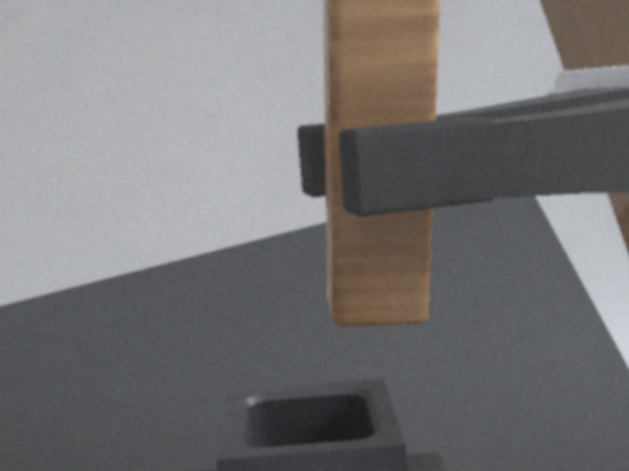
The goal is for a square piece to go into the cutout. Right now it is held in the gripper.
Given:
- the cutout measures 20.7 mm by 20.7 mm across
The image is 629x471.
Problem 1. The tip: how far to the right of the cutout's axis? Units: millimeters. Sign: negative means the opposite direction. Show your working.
Tip at x=375, y=312, cutout at x=308, y=414
Gap along the axis ≈ 8.3 mm
Pushed straight in, it lands at x=377, y=352
Its miss has a component of 72.4 px right
Scale that way ≈ 5.47 px/mm
Offset = 72.4 / 5.47 = 13.2 mm
Final answer: 13.2

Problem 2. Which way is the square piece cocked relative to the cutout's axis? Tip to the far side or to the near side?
far side

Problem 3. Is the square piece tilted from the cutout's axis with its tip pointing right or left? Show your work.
Tip at x=375, y=312
50 mm back along its center line: x=378, y=34
If it were straight, that would be at x=363, y=35
The difference has a component of 14.1 px right
At about 5.81 px/mm, that's 14.1 / 5.81 = 2.4 mm
Its tail end leans asin(2.4 / 50) = 3° that way, so its tip points left
Final answer: left

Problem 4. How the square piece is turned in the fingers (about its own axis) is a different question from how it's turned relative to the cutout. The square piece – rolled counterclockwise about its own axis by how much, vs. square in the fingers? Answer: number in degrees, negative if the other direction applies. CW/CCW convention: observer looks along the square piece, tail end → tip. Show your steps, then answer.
Across its tip, its midline runs from x=335, y=313 to x=415, y=310
Square in the fingers, that would run from x=337, y=316 to x=413, y=308
So it's rolled about 12° clockwise
Final answer: -12

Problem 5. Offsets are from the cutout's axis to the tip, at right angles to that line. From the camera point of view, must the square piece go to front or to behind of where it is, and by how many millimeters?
To front, 29.8 mm

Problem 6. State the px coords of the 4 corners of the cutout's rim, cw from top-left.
x=248, y=396, x=364, y=387, x=377, y=435, x=242, y=446

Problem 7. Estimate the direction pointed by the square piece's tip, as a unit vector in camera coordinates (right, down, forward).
[0.02, 0.91, 0.41]

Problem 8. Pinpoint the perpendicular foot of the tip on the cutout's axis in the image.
x=304, y=367
